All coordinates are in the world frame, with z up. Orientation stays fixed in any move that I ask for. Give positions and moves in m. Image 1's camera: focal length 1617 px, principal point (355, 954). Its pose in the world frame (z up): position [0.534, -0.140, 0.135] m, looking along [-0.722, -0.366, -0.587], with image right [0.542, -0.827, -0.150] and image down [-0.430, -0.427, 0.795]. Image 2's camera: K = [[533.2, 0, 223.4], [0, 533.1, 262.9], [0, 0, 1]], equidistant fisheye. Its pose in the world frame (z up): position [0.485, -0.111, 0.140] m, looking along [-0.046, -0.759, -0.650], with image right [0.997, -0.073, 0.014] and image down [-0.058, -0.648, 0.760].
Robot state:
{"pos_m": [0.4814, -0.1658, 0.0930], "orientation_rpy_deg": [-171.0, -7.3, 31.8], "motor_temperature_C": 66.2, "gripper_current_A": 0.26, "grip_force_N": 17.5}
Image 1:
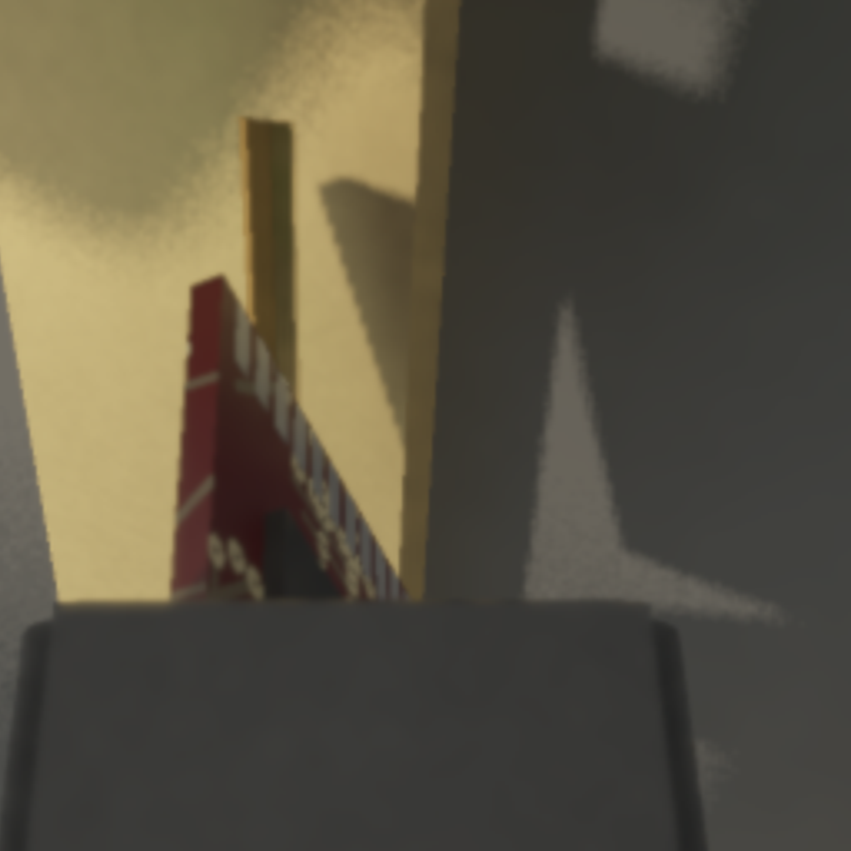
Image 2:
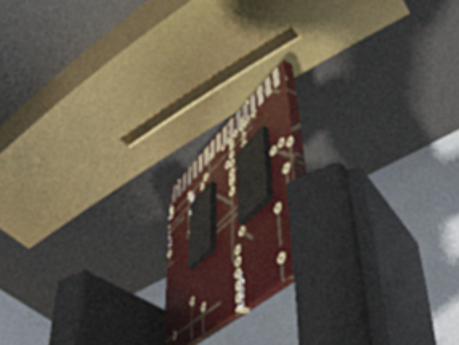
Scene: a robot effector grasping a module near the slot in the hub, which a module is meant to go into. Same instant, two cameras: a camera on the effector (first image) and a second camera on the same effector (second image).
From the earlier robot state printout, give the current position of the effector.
[0.4814, -0.1658, 0.0930]
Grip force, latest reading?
17.5 N
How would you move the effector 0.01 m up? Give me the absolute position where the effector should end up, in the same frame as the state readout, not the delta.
[0.4814, -0.1658, 0.1030]
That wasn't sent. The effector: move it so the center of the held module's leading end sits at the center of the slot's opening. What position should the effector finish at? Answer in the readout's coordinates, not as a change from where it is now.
[0.4785, -0.1609, 0.0869]
